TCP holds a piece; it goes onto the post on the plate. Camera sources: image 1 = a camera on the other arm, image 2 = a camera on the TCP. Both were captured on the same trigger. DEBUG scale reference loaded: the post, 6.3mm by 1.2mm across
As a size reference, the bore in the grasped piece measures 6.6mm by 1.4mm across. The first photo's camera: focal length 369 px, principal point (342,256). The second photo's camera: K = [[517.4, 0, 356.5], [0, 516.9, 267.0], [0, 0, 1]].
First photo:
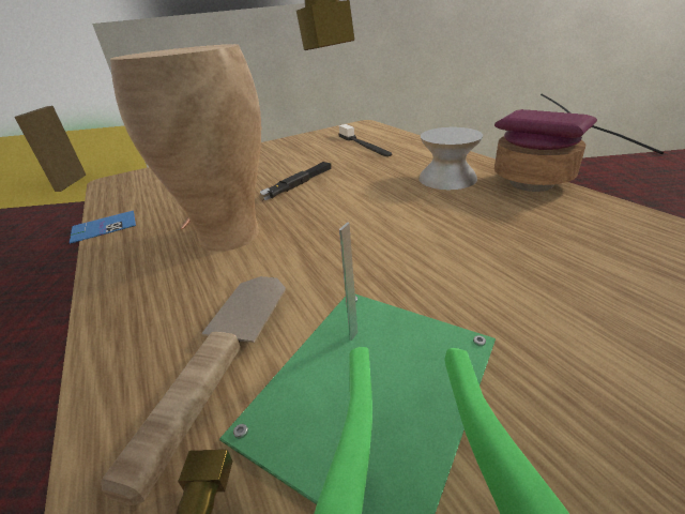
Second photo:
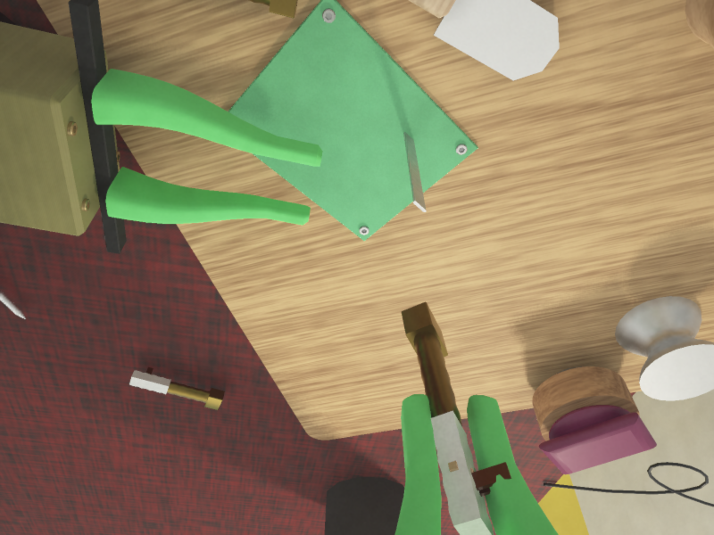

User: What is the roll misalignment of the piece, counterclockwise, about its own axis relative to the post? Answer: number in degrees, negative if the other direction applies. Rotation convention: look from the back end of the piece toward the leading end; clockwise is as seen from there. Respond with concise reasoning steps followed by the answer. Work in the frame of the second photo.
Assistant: Across its leading end, its midline runs from (409,326) to (434,316)
Matched to the post, that would run from (411,329) to (431,313)
So it's rolled about 21° clockwise
Final answer: -21
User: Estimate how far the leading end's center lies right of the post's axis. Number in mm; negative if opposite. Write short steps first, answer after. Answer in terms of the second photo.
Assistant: Leading end at (421,321), post at (419,206)
Gap along the axis ≈ 57.8 mm
Pushed straight on, it lands at (407,205)
Its miss has a component of 12.3 px left
Scale that way ≈ 2.81 px/mm
Offset = 12.3 / 2.81 = 4.4 mm
Final answer: -4.4
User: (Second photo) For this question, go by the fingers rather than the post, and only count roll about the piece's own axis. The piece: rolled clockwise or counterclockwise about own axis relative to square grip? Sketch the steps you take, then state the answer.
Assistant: Across its leading end, its midline runs from (409,326) to (434,316)
Square in the fingers, that would run from (408,321) to (434,321)
So it's rolled about 26° counterclockwise
Final answer: Counterclockwise
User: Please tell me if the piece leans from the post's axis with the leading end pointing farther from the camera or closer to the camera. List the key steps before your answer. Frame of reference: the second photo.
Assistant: If it were straight, the piece would be seen about 46° from end-on
It's seen about 43° from end-on
Its back end leans 46 - 43 = 3° closer to the camera, so its leading end points farther from the camera
Final answer: Farther
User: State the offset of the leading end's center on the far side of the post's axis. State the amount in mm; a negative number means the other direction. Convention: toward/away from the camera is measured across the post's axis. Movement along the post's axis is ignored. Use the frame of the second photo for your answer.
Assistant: -1.5
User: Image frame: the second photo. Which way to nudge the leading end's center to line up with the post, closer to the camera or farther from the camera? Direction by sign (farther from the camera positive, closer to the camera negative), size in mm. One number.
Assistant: +1.5
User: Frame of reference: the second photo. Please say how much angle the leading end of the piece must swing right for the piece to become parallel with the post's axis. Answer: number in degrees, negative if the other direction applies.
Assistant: +5
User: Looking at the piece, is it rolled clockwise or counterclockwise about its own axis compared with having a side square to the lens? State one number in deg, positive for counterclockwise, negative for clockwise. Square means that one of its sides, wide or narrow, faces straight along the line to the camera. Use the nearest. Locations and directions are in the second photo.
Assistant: +11
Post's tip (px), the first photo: (344,226)
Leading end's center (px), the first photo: (329,45)
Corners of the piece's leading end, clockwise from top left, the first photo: (303,51), (339,43), (355,40), (318,48)
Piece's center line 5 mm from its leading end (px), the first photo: (326,24)
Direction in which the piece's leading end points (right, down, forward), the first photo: [0.17, 0.85, 0.50]
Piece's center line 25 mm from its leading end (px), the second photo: (439,392)
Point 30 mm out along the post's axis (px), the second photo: (428,259)
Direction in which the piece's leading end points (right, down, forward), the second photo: [-0.06, -0.58, 0.81]
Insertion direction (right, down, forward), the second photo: [0.01, -0.64, 0.77]
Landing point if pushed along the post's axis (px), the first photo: (345,232)
